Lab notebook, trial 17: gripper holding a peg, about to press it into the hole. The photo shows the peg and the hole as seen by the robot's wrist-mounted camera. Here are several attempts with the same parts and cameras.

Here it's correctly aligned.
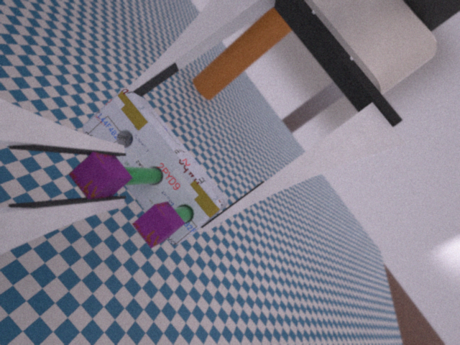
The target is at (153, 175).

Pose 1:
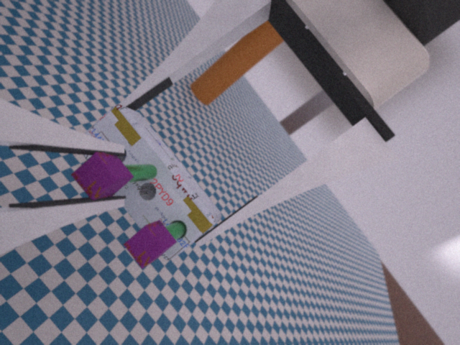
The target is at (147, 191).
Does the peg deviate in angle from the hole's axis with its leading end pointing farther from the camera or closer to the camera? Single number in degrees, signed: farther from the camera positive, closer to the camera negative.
+3

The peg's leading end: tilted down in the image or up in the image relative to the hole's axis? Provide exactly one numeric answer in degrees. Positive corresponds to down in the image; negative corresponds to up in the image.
-2

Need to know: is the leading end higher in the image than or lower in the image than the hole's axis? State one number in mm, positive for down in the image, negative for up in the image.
-10

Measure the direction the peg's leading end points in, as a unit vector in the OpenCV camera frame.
[0.08, -0.02, 1.00]

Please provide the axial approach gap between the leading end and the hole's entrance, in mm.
0

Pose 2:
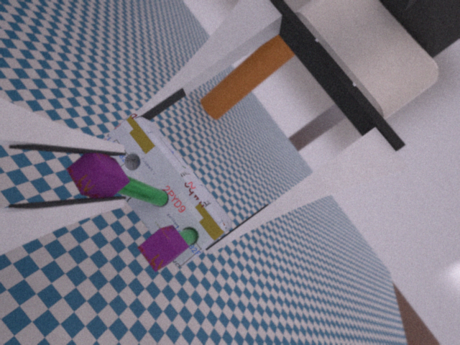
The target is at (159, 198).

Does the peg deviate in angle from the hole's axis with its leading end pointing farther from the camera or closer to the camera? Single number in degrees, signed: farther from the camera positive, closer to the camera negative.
-4

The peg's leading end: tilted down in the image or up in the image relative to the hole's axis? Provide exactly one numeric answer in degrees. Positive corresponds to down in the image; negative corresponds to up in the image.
+11

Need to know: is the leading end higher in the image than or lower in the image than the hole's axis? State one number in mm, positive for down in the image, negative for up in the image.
0

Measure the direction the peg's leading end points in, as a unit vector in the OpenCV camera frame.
[0.24, 0.25, 0.94]

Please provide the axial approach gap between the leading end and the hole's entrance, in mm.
6

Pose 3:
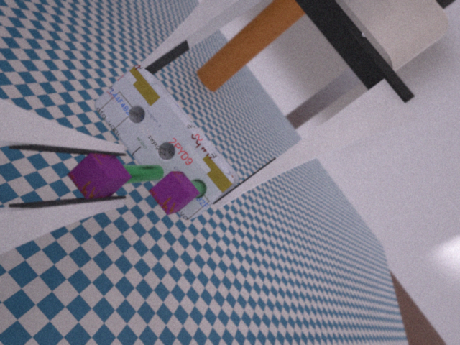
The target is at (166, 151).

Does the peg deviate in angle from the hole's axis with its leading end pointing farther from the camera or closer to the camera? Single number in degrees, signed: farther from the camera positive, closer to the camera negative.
-2

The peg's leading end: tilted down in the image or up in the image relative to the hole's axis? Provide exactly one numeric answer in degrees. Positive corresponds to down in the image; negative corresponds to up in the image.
-2

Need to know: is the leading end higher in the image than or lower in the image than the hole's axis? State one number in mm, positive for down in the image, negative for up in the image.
+12

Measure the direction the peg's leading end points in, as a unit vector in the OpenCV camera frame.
[0.17, -0.01, 0.98]

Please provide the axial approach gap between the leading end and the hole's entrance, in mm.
1

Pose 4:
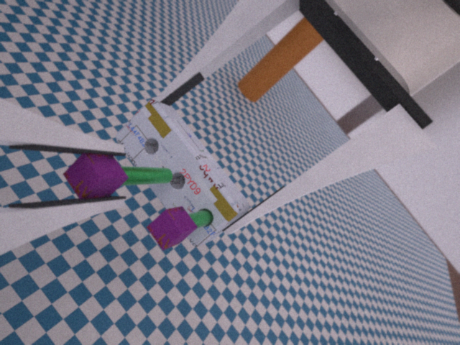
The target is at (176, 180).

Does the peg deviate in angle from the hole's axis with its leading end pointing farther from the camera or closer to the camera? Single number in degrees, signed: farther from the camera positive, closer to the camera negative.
0

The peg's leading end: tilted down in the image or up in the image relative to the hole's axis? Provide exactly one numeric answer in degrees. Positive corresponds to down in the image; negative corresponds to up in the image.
0

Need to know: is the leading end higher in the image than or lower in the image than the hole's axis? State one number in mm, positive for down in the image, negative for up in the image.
-3

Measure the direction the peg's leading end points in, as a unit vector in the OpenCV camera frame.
[0.31, 0.02, 0.95]

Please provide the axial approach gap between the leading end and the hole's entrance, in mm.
13

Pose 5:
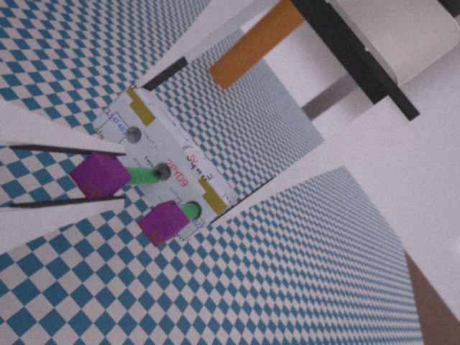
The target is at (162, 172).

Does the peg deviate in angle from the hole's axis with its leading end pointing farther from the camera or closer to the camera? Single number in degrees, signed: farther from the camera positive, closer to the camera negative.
+4

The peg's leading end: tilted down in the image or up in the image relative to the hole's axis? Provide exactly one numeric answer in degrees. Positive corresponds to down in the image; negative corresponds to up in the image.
+2

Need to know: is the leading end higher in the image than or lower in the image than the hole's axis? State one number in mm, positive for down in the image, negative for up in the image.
+2

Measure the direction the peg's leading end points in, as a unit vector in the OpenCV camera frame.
[0.14, 0.02, 0.99]

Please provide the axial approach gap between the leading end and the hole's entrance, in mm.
1

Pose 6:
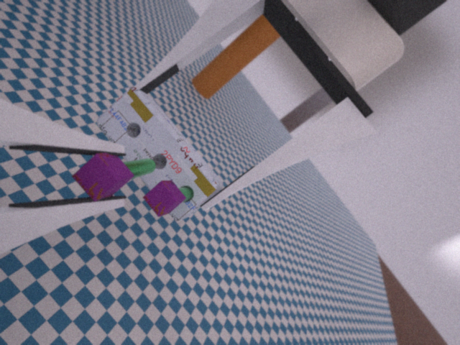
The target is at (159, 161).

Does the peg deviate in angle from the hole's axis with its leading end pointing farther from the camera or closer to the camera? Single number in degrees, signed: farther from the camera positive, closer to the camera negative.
+5

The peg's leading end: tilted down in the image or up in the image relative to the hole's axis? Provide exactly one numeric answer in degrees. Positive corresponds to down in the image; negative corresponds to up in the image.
-5

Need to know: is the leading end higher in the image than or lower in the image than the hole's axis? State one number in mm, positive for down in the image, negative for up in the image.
+3

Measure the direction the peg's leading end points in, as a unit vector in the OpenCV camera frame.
[0.06, -0.08, 1.00]

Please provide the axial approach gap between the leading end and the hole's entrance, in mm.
28

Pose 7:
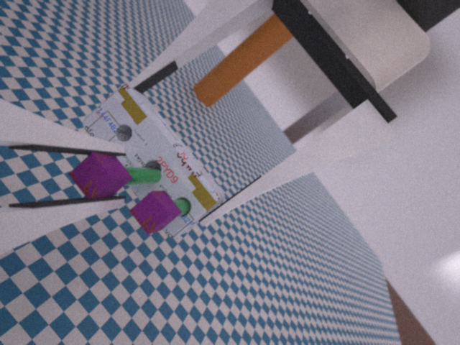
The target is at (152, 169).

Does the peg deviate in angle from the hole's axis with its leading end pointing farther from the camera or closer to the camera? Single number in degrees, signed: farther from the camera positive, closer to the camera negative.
0

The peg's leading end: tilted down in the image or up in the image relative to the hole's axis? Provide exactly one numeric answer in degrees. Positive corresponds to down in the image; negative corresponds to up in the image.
-2

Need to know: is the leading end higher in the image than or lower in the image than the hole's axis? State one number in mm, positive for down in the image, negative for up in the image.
+3

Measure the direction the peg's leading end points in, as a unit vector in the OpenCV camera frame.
[0.14, 0.02, 0.99]

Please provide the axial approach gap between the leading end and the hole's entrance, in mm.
2
